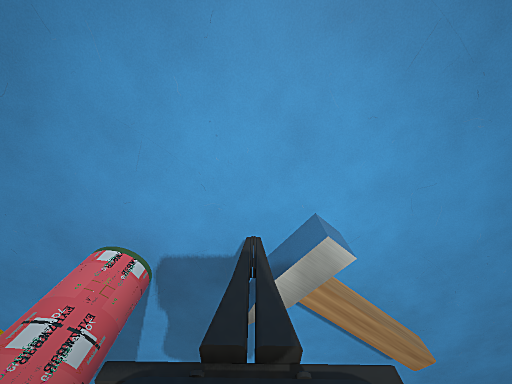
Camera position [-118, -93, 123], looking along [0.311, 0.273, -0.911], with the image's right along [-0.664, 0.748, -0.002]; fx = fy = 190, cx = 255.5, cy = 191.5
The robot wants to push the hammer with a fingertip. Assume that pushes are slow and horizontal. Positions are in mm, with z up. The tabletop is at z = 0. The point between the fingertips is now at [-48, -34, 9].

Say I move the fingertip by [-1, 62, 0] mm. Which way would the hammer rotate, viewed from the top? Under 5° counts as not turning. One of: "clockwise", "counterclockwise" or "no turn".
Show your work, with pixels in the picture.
The push goes from [253, 240] to [310, 279].
In the picture, it goes mostly right.
The center of mass is at [299, 275]. Projected to the push's height, it's at [298, 270].
The push's line passes through the center of mass.
Pushing right, through the center of mass, slides it with almost no turn.
Answer: no turn
